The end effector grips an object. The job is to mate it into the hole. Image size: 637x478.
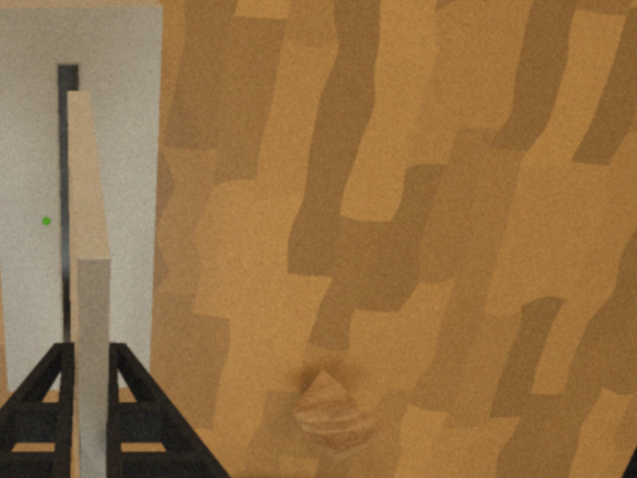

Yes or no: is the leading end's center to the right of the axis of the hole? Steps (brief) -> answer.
Leading end at [79, 255], hole at [70, 220]
Gap along the axis ≈ 23.5 mm
Pushed straight in, it lands at [74, 214]
Its miss has a component of 4.3 px to the right
Scale that way ≈ 4.31 px/mm
Offset = 4.3 / 4.31 = 1.0 mm
Final answer: Yes
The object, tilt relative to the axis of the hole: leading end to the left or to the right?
Right
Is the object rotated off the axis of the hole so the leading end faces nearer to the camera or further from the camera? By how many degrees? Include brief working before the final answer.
Leading end at [79, 255]
50 mm back along its center line: [89, 413]
If it were straight, that would be at [96, 386]
The difference has a component of 26.2 px further from the camera
At about 5.3 px/mm, that's 26.2 / 5.3 = 4.9 mm
Its tail end leans asin(4.9 / 50) = 6° that way, so its leading end points nearer to the camera
Final answer: Nearer, 6 degrees
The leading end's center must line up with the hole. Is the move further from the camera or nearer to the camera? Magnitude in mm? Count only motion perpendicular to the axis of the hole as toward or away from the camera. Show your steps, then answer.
Leading end at [79, 255], hole at [70, 220]
Gap along the axis ≈ 23.5 mm
Pushed straight in, it lands at [74, 214]
Its miss has a component of 5.6 px nearer to the camera
Scale that way ≈ 4.05 px/mm
Offset = 5.6 / 4.05 = 1.4 mm
Final answer: Further, 1.4 mm
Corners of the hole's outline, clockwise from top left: [57, 65], [78, 65], [81, 349], [63, 349]
